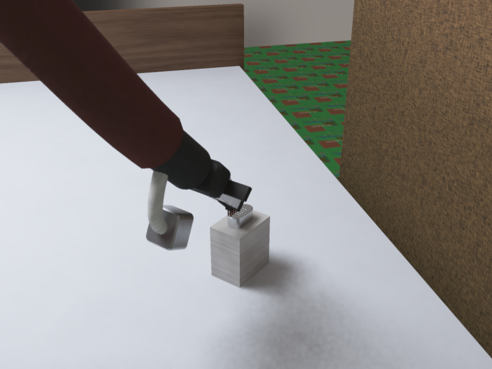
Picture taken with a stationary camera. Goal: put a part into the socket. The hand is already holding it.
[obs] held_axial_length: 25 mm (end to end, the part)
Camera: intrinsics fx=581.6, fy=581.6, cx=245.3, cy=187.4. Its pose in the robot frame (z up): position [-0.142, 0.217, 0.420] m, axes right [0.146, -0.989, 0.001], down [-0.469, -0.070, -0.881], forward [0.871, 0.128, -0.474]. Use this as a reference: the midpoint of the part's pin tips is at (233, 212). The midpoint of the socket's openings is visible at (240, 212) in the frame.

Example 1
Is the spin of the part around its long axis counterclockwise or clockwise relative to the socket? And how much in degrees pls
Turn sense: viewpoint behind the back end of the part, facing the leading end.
Can't tell exactly from this view: probably between 24° clockwise and 11° counterclockwise. A closer look or another angle would help.
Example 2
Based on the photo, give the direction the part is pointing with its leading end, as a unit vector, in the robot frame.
[0.04, -0.01, -1.00]
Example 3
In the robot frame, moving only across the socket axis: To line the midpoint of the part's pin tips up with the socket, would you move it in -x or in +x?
+x
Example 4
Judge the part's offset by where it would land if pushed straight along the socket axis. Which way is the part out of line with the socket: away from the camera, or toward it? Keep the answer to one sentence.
It is out of line toward the camera.
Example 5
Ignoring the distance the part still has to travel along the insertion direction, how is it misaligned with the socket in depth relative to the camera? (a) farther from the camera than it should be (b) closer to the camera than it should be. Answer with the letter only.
b
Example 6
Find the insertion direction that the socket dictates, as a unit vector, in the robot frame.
[0.00, 0.00, -1.00]
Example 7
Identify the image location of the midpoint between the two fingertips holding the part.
(234, 202)
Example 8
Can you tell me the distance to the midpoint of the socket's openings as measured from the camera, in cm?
66.3 cm
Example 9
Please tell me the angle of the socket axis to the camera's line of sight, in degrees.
59
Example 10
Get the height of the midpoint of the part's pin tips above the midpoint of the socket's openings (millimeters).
9.6
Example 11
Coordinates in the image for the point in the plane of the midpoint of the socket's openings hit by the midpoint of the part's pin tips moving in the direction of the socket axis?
(233, 220)
